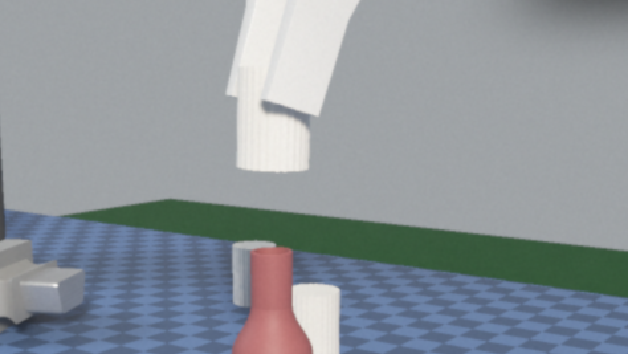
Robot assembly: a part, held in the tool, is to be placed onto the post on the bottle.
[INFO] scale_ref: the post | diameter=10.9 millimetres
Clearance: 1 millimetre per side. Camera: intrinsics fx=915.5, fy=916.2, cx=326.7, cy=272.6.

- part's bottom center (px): (272, 167)
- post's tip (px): (271, 250)
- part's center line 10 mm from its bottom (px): (273, 127)
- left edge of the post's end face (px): (250, 250)
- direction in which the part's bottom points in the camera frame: [-0.04, 0.98, 0.22]
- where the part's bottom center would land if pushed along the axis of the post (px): (273, 251)
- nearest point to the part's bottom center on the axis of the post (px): (270, 166)
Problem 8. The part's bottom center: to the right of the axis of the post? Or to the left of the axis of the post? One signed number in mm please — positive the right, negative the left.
0.5
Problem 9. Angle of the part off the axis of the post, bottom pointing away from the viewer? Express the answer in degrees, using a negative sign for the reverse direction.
0
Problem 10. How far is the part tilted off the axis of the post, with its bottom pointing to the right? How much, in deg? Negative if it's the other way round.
-2
